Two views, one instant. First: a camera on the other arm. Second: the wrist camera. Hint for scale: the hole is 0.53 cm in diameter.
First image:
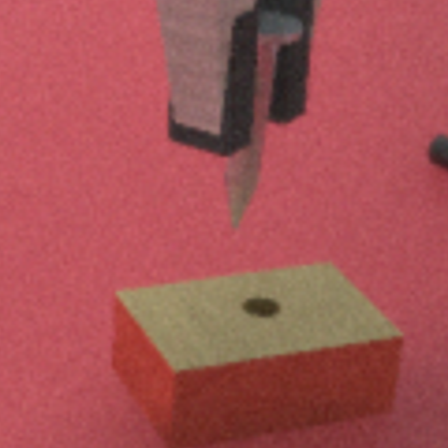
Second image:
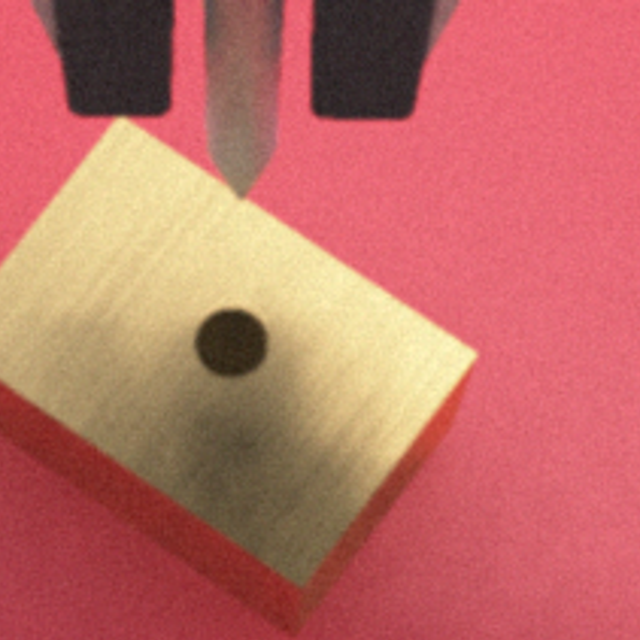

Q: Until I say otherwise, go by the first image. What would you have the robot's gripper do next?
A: Tilt the held pin's back end 4 degrees left and 2 degrees to the far side, pivoting on its tip. Shift the held pin 4.2 mm right and 2.8 mm to the near side. Then guide it straight in.
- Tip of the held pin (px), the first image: [234, 227]
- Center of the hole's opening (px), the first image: [261, 307]
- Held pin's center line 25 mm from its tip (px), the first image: [259, 45]
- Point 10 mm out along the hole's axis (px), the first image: [267, 237]
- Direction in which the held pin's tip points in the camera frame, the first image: [-0.04, 0.82, 0.57]
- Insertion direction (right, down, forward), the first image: [0.02, 0.85, 0.53]
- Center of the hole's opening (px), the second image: [231, 342]
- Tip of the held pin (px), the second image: [240, 196]
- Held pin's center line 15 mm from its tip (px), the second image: [243, 59]
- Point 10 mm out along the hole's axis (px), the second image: [233, 266]
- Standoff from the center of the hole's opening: 9.6 mm
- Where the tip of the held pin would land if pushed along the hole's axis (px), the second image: [238, 275]
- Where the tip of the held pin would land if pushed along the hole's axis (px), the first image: [230, 294]
